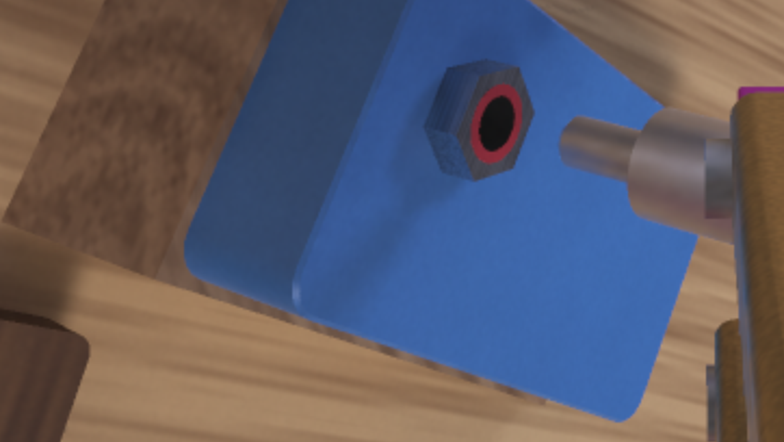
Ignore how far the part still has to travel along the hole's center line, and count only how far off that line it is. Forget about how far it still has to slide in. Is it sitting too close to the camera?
No
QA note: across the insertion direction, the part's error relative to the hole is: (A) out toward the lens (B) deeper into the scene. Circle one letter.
B
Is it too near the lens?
No
